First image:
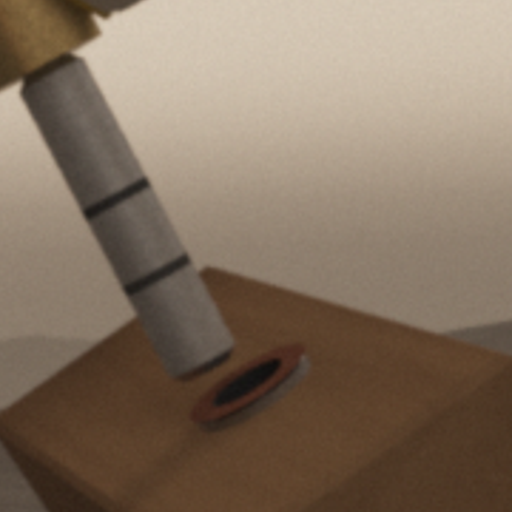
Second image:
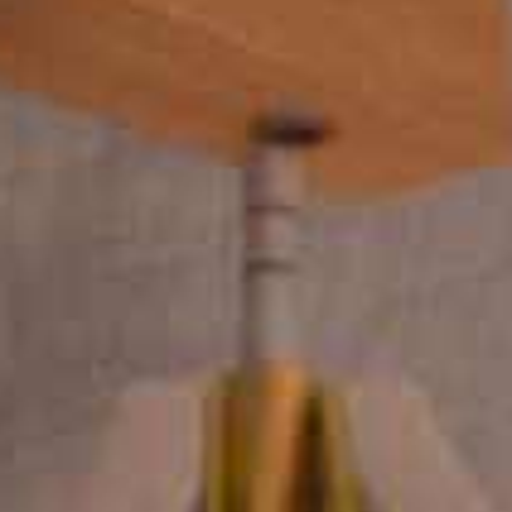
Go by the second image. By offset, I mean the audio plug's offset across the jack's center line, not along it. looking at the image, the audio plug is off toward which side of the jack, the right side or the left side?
the left side
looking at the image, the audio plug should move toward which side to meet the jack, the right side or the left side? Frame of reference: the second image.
the right side
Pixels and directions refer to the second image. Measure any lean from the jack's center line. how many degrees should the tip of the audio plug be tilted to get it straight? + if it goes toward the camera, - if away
+11°
